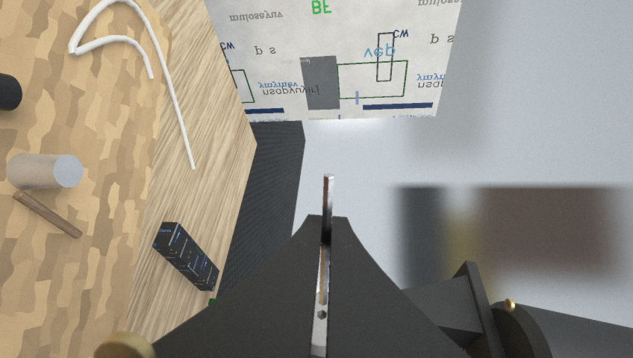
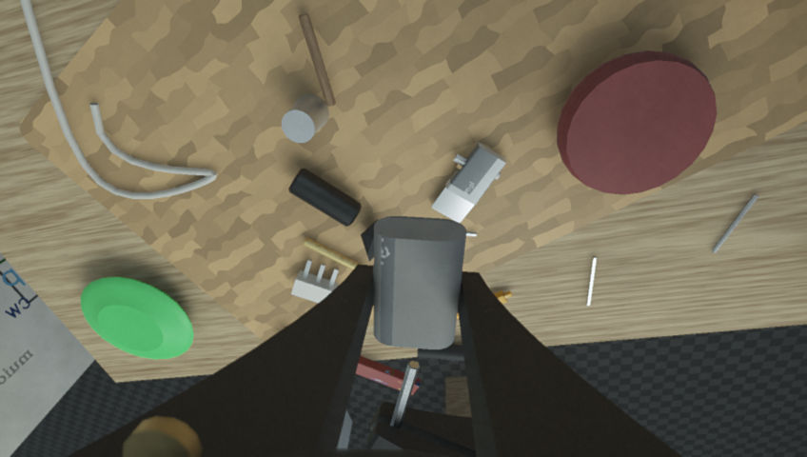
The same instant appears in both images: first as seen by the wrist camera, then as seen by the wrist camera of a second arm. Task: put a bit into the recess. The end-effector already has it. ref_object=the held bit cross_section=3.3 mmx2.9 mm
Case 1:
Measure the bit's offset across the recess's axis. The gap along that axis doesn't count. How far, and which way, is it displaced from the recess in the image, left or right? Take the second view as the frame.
1.6 mm right
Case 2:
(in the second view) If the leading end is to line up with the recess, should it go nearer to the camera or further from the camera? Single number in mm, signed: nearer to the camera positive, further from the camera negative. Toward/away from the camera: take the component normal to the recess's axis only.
-0.2
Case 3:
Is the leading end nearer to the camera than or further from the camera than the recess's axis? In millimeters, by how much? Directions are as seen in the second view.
0.2 mm nearer
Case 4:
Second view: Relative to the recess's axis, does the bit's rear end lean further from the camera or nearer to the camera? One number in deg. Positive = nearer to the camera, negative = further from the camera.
-1
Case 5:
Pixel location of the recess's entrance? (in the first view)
(321, 314)
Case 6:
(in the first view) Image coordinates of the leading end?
(322, 302)
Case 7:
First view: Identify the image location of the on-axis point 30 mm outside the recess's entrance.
(325, 266)
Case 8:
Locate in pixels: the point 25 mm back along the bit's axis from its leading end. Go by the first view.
(325, 248)
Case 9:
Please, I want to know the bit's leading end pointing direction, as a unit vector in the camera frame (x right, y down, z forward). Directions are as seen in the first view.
[-0.02, 0.88, 0.48]
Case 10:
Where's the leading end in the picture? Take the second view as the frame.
(414, 364)
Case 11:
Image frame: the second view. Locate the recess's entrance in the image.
(410, 331)
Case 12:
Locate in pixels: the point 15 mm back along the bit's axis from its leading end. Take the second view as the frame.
(402, 401)
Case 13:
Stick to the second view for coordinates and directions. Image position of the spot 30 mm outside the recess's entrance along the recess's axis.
(405, 411)
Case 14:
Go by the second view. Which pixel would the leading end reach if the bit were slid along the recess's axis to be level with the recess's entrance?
(416, 332)
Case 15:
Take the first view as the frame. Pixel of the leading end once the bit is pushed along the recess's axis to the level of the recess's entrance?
(321, 318)
